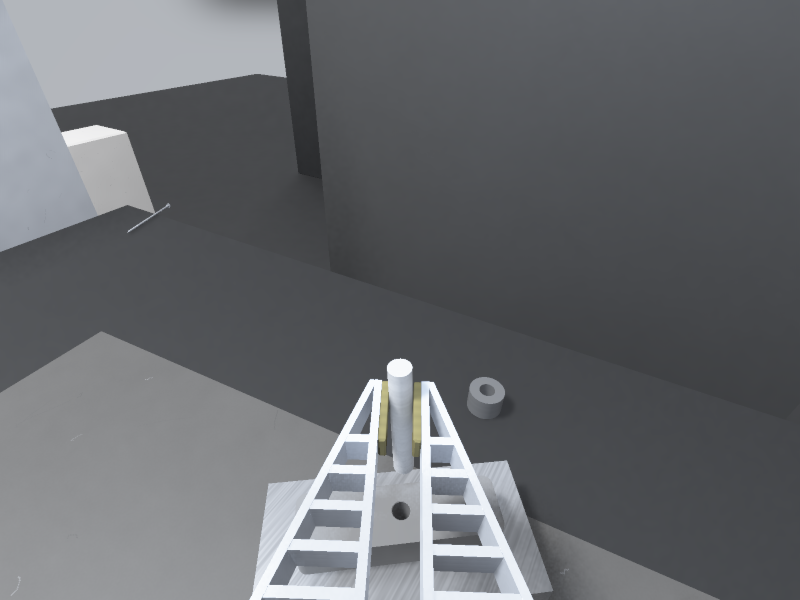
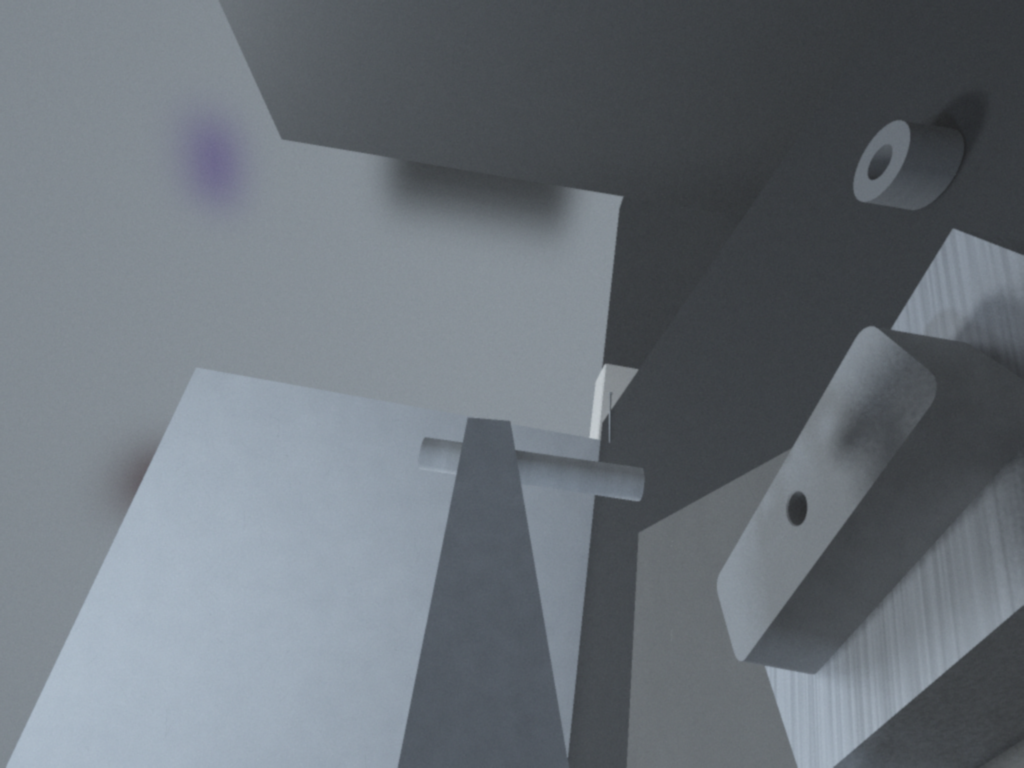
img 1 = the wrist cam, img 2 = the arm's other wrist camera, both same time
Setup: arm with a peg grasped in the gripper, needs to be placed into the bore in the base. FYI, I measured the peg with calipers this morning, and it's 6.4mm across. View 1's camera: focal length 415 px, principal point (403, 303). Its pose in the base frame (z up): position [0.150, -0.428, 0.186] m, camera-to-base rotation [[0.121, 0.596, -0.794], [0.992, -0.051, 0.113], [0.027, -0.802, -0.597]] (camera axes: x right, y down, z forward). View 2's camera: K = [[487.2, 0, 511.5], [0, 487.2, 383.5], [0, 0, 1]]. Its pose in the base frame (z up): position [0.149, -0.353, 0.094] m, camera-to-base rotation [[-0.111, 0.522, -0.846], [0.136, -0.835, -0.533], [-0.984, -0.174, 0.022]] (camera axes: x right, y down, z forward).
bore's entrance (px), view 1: (401, 510)
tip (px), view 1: (403, 464)
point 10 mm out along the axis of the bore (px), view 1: (401, 495)
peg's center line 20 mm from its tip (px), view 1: (402, 424)
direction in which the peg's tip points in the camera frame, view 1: [0.02, 0.80, 0.60]
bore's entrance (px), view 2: (796, 507)
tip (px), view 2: (640, 484)
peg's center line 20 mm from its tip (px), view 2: (537, 469)
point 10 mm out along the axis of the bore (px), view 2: (745, 498)
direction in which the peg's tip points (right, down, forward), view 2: [0.99, 0.13, -0.05]
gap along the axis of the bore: 30.8 mm
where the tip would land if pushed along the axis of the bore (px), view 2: (798, 513)
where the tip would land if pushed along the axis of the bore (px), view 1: (401, 513)
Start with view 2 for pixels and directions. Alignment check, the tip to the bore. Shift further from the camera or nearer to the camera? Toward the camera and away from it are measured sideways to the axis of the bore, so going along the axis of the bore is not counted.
further
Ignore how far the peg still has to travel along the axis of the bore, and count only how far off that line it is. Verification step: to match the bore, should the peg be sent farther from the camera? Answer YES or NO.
YES
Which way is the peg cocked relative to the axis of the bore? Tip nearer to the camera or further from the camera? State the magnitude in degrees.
2.1° nearer
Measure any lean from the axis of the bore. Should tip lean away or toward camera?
away
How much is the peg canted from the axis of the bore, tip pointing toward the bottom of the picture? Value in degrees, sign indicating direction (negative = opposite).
-2.0
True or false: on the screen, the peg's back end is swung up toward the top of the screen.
False
